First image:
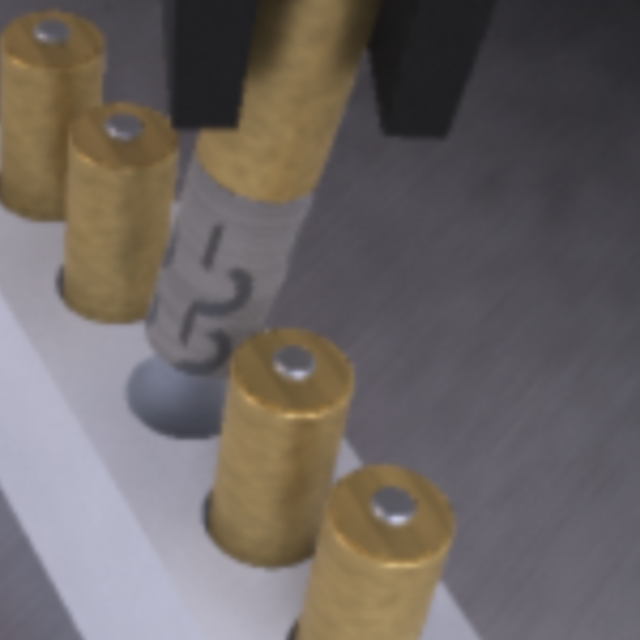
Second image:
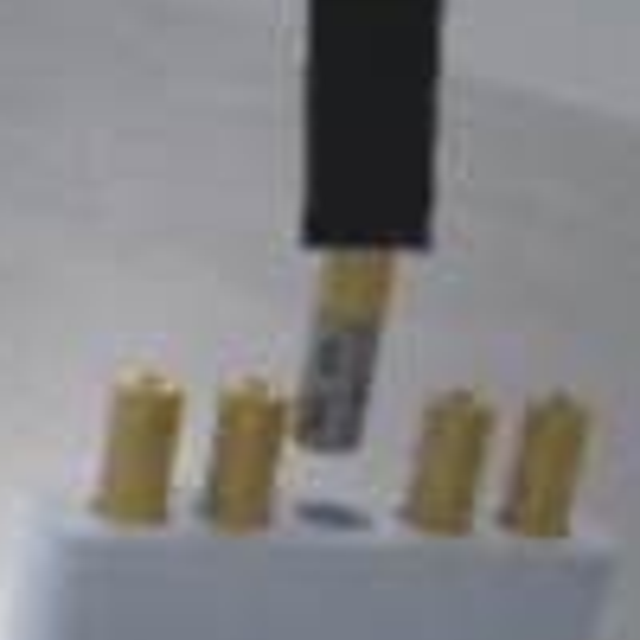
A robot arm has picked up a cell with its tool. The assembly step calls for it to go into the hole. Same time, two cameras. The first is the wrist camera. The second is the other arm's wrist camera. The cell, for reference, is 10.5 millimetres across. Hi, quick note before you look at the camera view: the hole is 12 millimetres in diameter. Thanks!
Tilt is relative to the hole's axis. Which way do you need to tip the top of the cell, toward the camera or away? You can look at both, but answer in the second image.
away

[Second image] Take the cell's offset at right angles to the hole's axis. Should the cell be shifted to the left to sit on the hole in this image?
No

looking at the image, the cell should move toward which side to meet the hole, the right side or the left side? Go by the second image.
the right side
